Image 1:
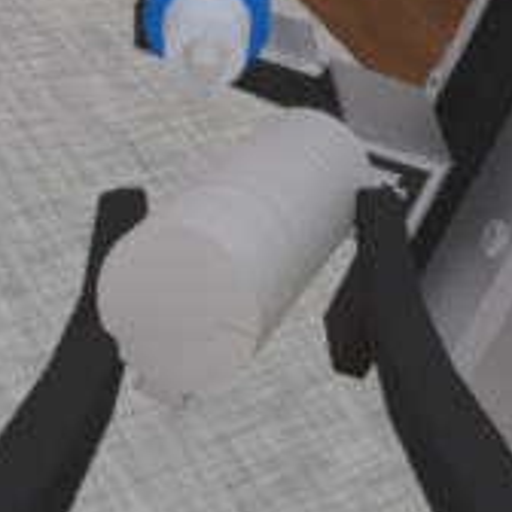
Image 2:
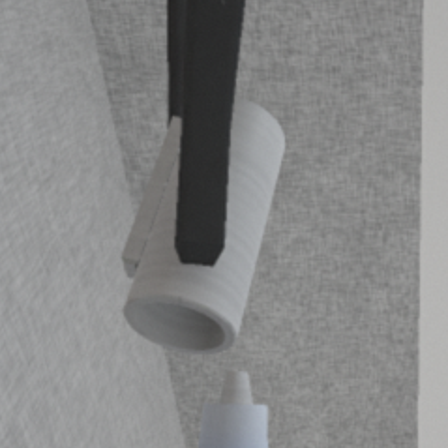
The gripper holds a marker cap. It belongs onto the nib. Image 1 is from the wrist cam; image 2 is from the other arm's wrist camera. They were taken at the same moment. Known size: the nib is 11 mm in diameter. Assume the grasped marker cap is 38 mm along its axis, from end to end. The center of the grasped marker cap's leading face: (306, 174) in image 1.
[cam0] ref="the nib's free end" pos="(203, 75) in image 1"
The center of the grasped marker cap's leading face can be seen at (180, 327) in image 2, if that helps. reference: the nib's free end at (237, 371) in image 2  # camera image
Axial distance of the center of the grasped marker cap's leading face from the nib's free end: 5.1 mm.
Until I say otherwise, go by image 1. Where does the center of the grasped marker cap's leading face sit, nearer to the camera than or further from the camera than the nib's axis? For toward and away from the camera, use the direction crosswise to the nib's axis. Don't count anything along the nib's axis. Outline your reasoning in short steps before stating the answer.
Image 1: leading end at (306, 174), nib at (203, 75)
Image 2: leading end at (180, 327), nib at (237, 371)
Let g be the gap along the axis, d the offset away from image 1's camera, and s the offset to the right in image 1
s ≈ 11.8 mm
In image 1 it looks 10.4 mm out along the axis: 0.49 g + 0.87 d - 0.07 s = 10.4
In image 2 it looks 5.8 mm out along the axis: 1.0 g + 0.01 d + 0.05 s = 5.8
Solving: g = 5.1 mm, d = 10.0 mm
So: further
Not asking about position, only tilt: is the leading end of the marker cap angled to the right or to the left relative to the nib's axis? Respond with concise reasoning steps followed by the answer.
Leading end at (306, 174)
30 mm back along its center line: (209, 274)
If it were straight, that would be at (319, 351)
The difference has a component of 109.6 px to the left
At about 10.59 px/mm, that's 109.6 / 10.59 = 10.3 mm
Its rear end leans asin(10.3 / 30) = 20° that way, so its leading end points to the right
So: right
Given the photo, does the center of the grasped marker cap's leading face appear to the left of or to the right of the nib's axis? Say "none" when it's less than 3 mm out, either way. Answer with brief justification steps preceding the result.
Leading end at (306, 174), nib at (203, 75)
Gap along the axis ≈ 5.1 mm
Pushed straight on, it lands at (305, 150)
Its miss has a component of 100.8 px to the right
Scale that way ≈ 8.52 px/mm
Offset = 100.8 / 8.52 = 11.8 mm
So: right
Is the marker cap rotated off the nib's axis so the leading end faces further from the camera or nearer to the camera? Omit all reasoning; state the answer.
further
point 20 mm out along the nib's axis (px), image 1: (197, 171)
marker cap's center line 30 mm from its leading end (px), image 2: (227, 169)
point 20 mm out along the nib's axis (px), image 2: (243, 249)
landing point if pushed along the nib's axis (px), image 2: (178, 364)
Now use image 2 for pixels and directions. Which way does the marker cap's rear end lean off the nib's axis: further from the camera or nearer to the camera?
further
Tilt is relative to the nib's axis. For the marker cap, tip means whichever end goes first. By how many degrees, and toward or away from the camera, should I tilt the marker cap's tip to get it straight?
22 degrees, away from the camera.
